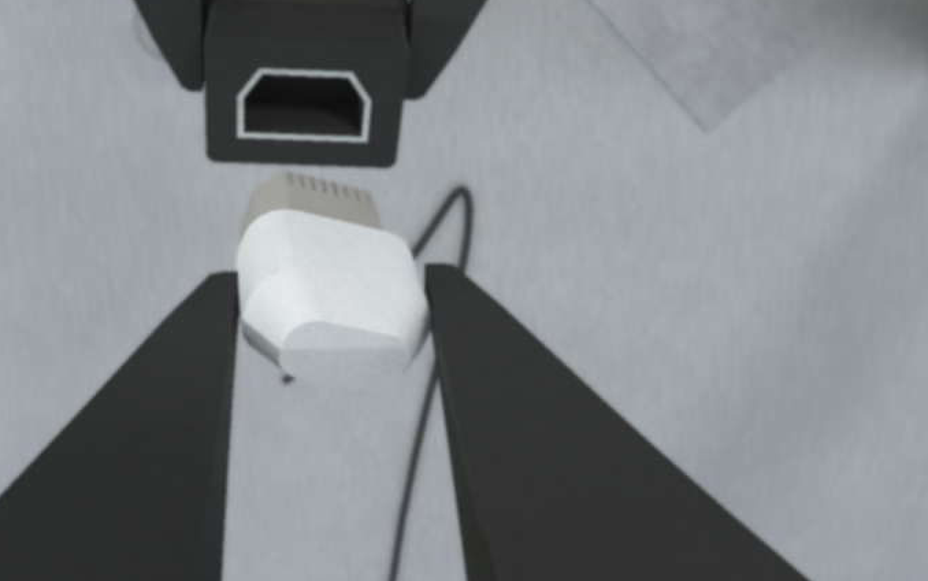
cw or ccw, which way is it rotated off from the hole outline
cw

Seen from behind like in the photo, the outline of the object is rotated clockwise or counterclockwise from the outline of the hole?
clockwise

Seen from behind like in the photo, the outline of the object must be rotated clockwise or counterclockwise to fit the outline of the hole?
counterclockwise

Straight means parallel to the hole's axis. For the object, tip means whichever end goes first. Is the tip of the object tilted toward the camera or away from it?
away

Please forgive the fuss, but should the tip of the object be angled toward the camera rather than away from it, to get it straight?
Yes

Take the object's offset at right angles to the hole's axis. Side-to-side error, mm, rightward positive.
2 mm

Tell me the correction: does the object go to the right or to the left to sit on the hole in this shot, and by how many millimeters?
To the left, 2 millimeters

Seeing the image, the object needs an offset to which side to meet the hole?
The left

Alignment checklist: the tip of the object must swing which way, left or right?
right

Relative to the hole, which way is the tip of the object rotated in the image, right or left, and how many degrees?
Left, 6 degrees

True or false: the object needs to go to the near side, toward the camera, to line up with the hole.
True
